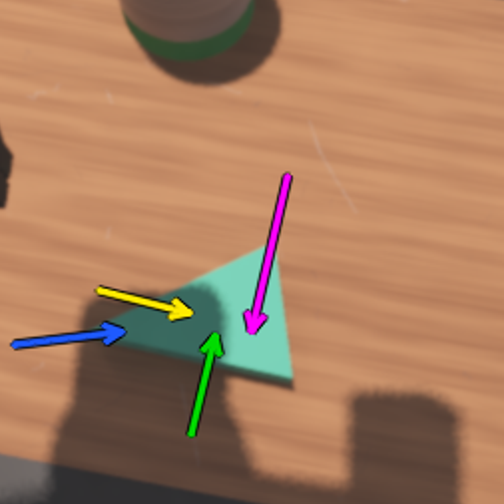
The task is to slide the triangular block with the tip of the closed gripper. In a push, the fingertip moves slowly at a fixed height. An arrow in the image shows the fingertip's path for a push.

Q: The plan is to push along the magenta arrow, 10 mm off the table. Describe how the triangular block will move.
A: It slides, and turns clockwise by about 45° (seen from above).
